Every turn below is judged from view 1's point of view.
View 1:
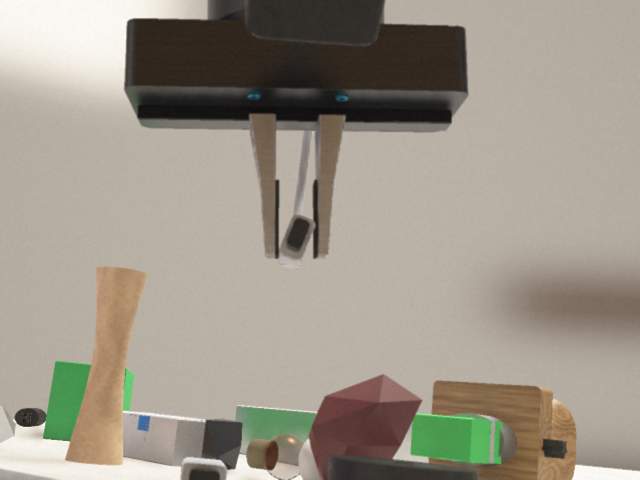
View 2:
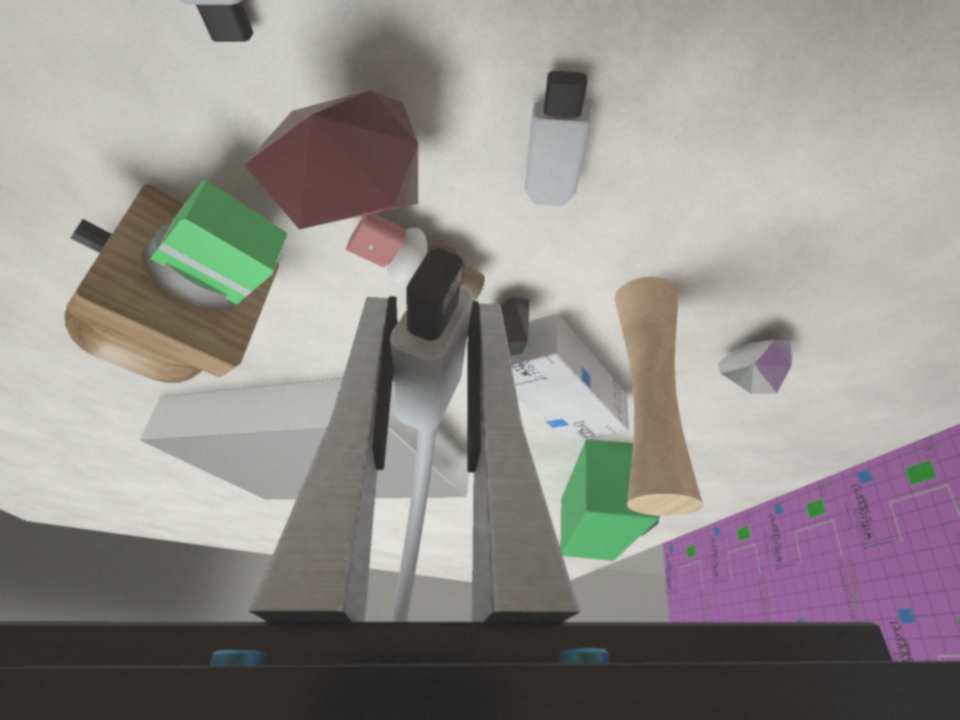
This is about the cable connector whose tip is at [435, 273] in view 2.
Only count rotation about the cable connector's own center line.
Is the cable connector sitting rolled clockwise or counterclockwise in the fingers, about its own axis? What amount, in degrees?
21 deg clockwise

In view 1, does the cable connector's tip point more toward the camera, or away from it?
Toward
